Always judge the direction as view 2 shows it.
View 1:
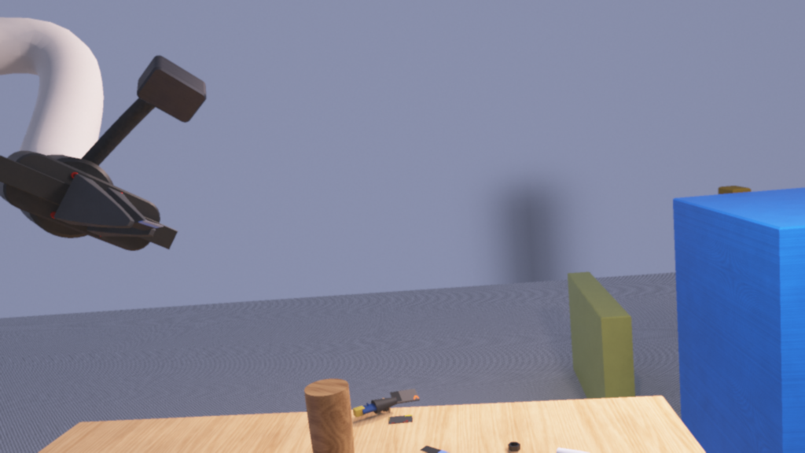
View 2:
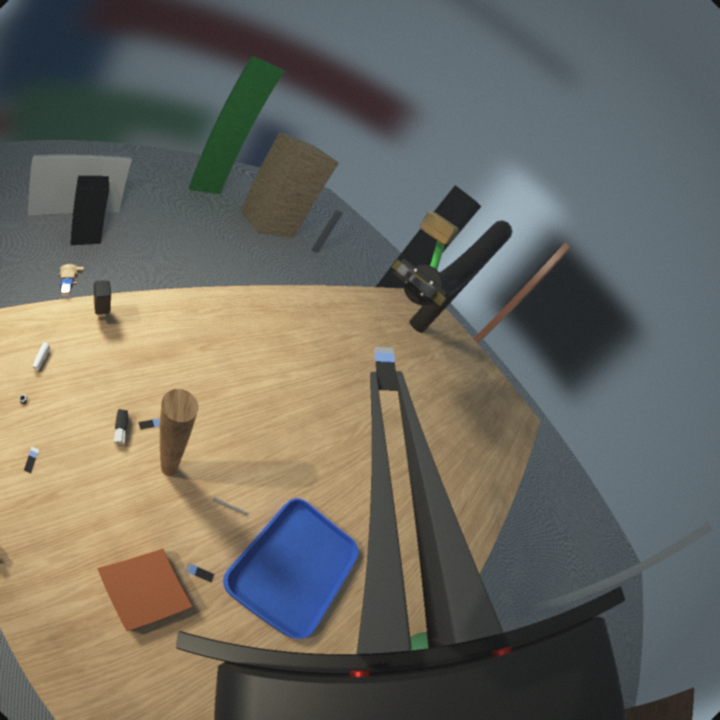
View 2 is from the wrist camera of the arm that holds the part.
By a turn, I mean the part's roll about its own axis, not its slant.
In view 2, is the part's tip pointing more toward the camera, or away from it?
Away

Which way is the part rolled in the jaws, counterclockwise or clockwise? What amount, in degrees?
Clockwise, 5°
